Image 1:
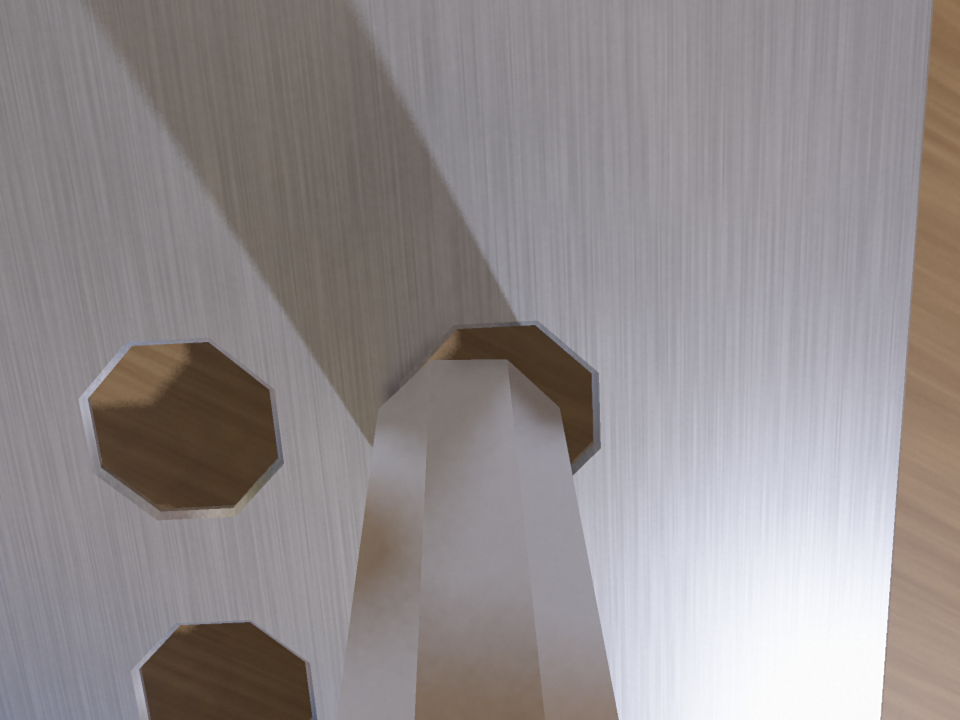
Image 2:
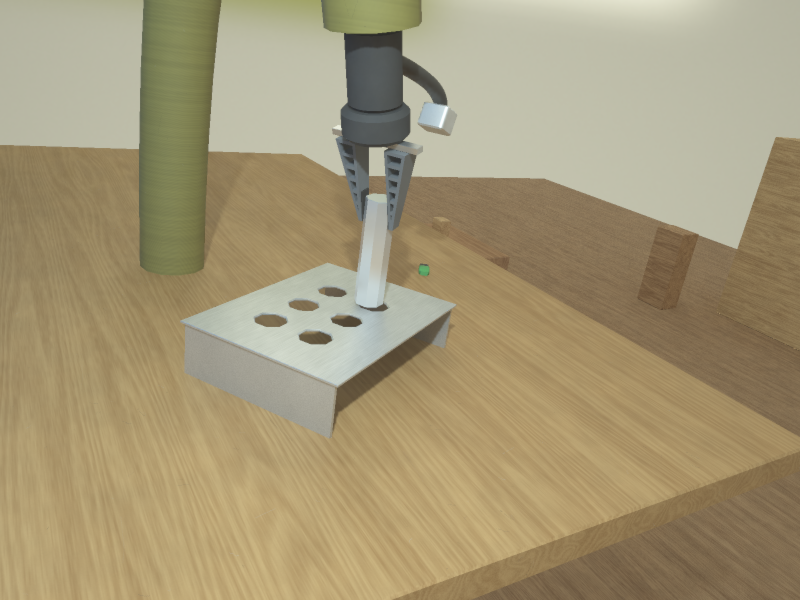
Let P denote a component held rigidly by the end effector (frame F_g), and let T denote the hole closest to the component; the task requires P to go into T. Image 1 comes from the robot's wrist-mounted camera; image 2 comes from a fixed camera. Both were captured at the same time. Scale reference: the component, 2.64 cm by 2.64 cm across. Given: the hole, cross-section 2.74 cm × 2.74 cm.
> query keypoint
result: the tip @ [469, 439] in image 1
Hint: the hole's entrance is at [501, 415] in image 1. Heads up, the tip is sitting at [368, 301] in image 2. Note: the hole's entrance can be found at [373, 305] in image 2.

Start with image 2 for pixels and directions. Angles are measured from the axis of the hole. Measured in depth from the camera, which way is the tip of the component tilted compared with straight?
Away from the camera
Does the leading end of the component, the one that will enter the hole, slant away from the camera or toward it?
away
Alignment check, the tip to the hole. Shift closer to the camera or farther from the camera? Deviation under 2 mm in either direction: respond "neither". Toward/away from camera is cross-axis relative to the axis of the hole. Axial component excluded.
neither
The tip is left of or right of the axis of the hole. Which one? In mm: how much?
5.4 mm left
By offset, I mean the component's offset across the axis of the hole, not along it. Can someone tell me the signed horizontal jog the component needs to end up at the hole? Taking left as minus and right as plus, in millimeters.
+5.4 mm
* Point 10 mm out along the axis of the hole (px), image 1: [501, 444]
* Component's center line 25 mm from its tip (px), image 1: [471, 529]
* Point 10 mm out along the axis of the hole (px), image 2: [374, 295]
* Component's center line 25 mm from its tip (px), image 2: [371, 278]
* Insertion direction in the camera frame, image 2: [-0.13, 0.92, 0.37]
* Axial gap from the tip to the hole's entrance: 2.7 mm
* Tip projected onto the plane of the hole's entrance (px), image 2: [368, 304]
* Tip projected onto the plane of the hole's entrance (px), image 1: [469, 432]
